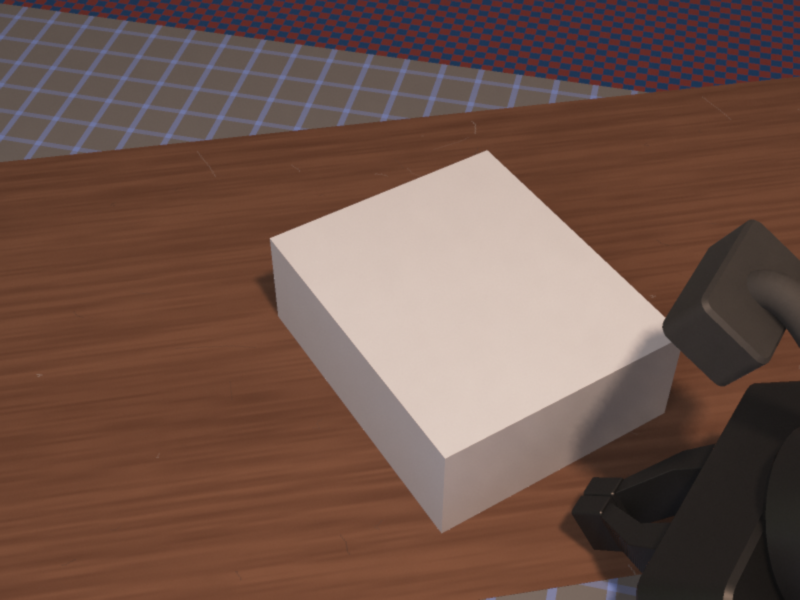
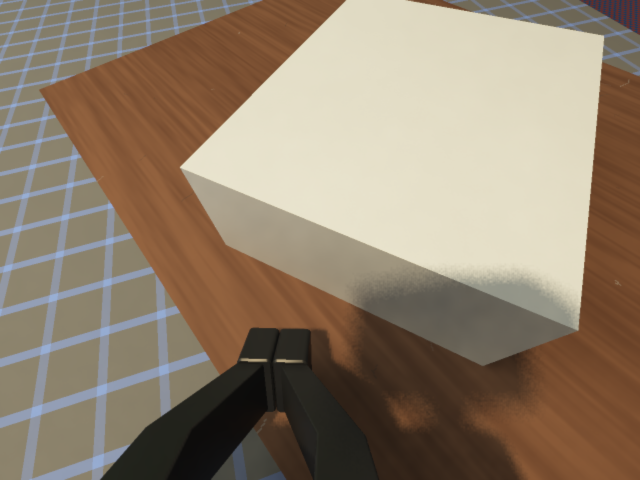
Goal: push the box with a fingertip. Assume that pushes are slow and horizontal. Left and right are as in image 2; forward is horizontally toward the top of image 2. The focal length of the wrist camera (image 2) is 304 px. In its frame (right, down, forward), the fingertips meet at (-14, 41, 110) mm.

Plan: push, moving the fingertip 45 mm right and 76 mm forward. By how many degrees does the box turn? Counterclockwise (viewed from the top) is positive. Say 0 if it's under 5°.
0
